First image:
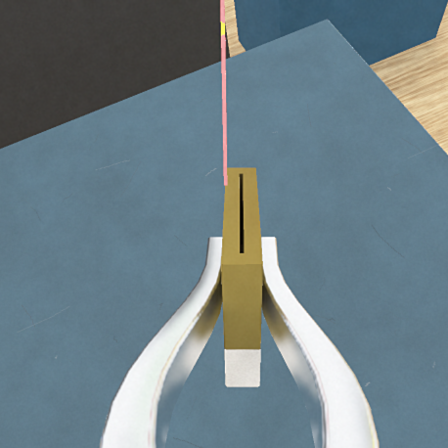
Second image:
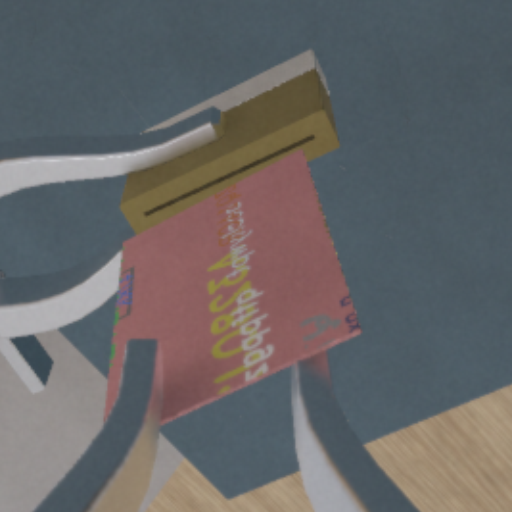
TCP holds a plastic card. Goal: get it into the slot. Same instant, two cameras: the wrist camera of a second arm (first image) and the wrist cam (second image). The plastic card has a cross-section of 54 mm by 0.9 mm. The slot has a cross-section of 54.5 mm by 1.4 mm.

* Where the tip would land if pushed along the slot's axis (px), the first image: (227, 210)

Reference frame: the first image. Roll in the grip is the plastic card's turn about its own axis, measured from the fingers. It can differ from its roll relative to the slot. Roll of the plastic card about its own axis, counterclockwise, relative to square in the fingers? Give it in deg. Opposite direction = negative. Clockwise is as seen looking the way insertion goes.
27.6
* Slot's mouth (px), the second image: (226, 176)
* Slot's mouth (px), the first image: (241, 207)
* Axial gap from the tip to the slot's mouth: 21.3 mm

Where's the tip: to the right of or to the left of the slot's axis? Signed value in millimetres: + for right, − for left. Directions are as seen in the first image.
-5.0

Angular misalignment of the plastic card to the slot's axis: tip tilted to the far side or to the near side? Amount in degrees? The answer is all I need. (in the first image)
4.2 degrees to the near side

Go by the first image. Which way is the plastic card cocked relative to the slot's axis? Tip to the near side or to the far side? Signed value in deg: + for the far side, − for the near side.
-4.2
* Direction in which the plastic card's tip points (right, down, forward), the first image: [0.00, 0.87, 0.49]
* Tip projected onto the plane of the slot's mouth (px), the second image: (213, 164)
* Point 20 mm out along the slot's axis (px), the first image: (241, 154)
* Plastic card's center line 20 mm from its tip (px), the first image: (224, 88)

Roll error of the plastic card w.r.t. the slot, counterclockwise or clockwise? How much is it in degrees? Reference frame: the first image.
1.6 degrees counterclockwise

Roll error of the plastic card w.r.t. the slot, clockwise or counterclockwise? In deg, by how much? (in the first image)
1.6 degrees counterclockwise
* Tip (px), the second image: (210, 197)
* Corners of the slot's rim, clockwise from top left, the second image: (145, 211), (310, 135), (312, 140), (148, 215)

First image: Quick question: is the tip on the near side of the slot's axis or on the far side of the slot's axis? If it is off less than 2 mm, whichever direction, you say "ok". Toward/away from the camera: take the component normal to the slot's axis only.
ok

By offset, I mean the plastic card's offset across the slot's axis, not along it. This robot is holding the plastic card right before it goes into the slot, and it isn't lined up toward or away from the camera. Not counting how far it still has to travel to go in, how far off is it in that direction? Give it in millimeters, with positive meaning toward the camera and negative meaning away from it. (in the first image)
+1.6 mm
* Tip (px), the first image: (225, 152)

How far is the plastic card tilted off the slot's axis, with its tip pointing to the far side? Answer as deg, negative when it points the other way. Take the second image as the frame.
1.8

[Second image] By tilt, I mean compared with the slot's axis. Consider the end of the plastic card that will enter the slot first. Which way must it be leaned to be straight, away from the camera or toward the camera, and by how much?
Toward the camera, 1.8°
